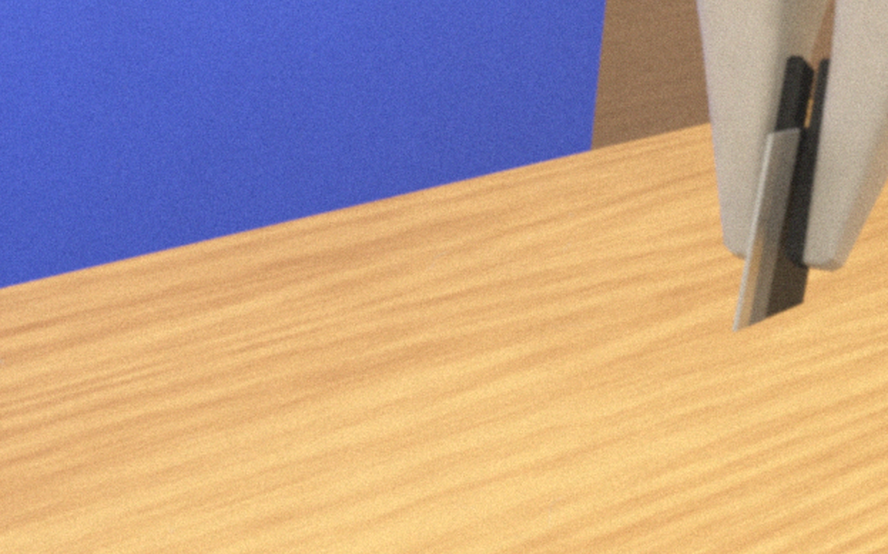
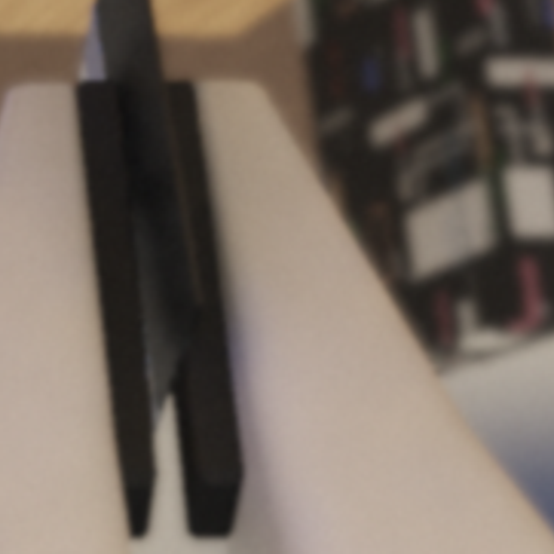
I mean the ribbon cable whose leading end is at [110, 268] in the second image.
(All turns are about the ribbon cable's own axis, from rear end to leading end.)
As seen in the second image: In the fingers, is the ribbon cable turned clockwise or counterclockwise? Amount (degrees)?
Counterclockwise, 5 degrees
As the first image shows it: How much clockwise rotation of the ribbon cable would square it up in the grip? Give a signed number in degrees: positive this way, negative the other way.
-5
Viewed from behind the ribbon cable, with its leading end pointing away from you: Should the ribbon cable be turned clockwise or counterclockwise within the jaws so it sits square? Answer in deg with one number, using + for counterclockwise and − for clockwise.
-5
